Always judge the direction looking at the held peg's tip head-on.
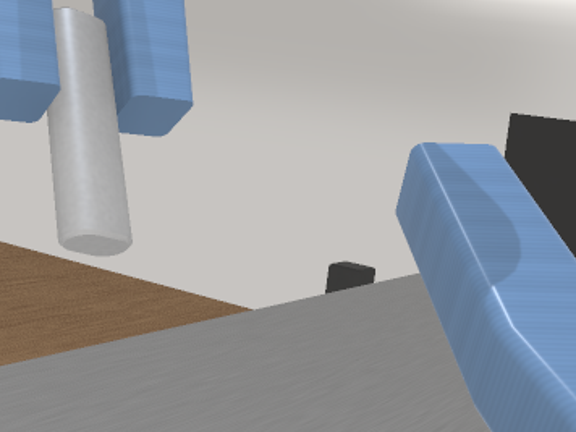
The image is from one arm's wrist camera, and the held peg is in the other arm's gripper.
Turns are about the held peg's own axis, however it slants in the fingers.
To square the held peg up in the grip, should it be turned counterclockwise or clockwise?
counterclockwise
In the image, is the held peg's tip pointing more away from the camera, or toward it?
toward
